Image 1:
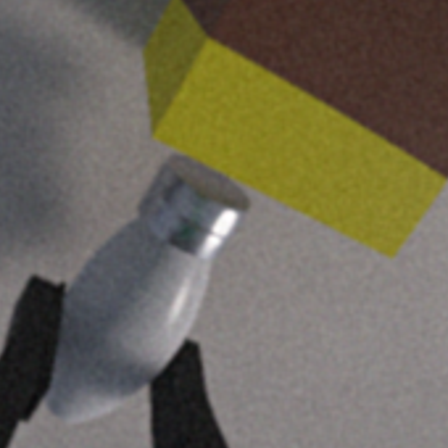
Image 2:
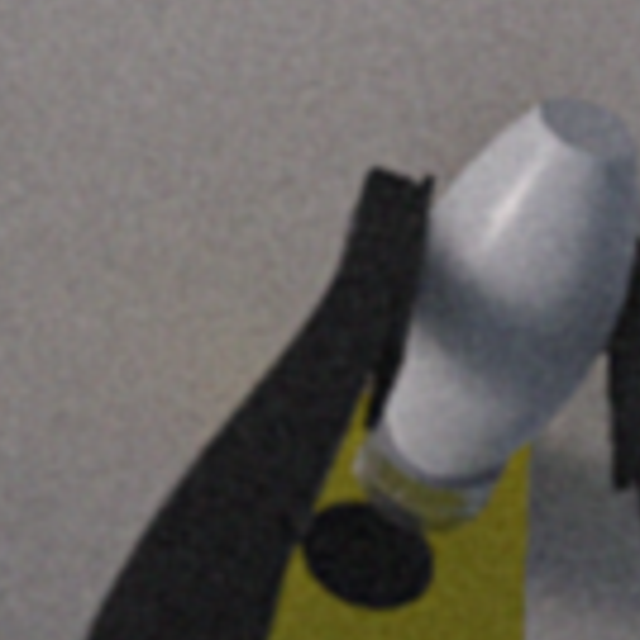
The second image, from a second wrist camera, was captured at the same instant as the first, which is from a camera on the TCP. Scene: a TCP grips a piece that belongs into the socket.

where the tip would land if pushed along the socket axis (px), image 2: (399, 525)

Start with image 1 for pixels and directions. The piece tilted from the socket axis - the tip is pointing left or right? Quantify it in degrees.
0°

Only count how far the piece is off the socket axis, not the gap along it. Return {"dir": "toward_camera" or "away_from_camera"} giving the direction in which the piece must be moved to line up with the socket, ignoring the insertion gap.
{"dir": "toward_camera"}

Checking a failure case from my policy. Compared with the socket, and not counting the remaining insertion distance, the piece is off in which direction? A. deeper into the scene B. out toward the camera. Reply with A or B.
A
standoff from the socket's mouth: 11 mm
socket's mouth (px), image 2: (368, 553)
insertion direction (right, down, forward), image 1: [0.47, -0.82, -0.32]
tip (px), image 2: (420, 482)
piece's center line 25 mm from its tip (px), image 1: (143, 286)
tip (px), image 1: (210, 181)
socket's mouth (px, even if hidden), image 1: (266, 153)
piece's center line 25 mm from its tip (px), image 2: (478, 361)

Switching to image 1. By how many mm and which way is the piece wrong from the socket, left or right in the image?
6 mm left

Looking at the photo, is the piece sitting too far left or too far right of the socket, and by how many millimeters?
Too far left, 6 mm
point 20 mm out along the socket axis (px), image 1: (205, 248)
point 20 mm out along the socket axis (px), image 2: (407, 469)
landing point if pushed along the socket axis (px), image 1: (241, 130)
